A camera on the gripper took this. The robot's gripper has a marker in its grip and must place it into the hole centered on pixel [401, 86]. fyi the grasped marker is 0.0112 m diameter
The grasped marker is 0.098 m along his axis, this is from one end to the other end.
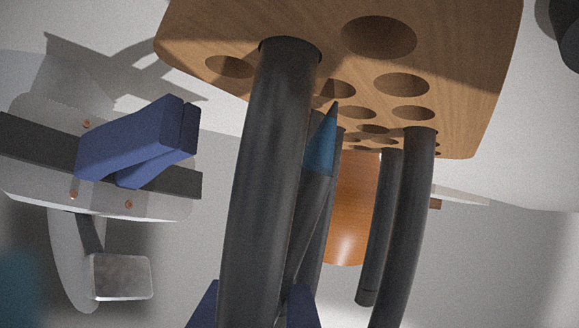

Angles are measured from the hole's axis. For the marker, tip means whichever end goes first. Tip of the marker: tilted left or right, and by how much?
Right by 11°
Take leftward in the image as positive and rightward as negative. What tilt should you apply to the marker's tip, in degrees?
11°
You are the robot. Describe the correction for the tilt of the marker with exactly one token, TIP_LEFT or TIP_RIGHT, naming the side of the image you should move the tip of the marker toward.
TIP_LEFT
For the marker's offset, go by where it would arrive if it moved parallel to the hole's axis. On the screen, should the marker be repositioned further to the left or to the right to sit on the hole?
It should be repositioned further to the right.
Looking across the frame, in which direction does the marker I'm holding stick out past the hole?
To the left.
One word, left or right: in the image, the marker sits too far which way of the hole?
left
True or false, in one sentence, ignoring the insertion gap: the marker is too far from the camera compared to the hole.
True, it is too far from the camera.
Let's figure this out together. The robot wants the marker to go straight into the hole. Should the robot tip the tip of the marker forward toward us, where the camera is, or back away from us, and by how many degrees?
Back away from us, 6 degrees.
